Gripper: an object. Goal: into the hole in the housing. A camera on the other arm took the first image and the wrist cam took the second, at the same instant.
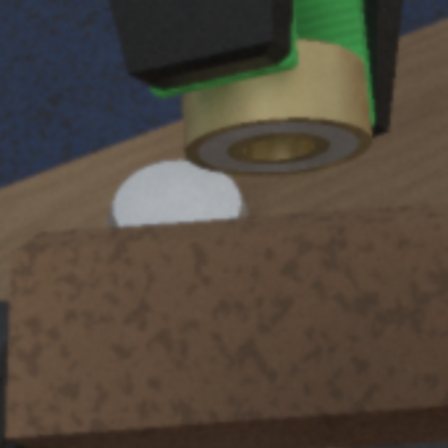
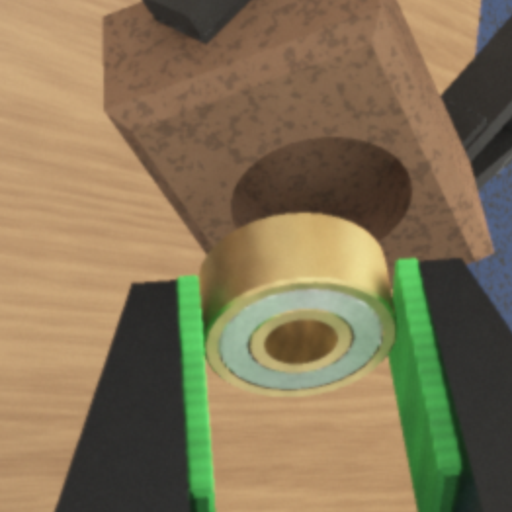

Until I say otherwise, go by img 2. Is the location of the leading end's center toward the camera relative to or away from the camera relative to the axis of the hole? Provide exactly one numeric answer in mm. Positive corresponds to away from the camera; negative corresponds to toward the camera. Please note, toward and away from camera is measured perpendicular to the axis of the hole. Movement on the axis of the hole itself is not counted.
-2
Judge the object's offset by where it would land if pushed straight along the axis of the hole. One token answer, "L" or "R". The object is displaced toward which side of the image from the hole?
L
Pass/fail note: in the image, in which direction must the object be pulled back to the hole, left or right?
Right
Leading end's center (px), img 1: (278, 148)
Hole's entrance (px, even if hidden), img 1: (256, 249)
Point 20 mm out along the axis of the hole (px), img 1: (244, 45)
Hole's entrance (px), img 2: (321, 201)
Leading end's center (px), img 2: (292, 276)
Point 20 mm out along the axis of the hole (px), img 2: (347, 361)
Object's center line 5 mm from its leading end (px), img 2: (297, 317)
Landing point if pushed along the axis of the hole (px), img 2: (281, 197)
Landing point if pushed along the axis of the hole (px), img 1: (285, 256)
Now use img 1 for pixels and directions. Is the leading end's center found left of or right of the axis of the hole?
Right
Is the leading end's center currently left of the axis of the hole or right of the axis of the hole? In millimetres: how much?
3 mm right
